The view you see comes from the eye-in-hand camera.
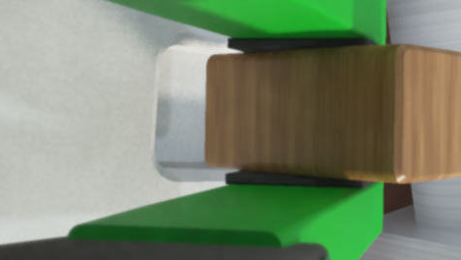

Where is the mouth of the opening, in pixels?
(216, 110)
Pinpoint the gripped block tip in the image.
(245, 111)
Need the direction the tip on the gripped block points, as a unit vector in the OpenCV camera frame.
[-0.81, -0.01, 0.58]
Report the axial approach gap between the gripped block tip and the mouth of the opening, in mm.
10.2 mm
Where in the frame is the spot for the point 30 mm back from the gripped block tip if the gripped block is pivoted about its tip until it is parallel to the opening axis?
(380, 113)
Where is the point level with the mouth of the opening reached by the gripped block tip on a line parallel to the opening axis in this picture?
(208, 110)
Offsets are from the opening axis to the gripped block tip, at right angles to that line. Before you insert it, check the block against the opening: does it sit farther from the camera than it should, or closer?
Closer
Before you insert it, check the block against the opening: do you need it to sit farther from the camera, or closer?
Farther
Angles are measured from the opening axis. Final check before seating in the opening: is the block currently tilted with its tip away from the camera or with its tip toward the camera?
It is tilted with its tip 2° toward the camera.
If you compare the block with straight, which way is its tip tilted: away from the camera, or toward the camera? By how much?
Toward the camera, 2 degrees
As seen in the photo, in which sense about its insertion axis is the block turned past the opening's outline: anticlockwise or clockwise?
anticlockwise
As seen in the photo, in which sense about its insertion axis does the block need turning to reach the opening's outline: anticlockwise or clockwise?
clockwise
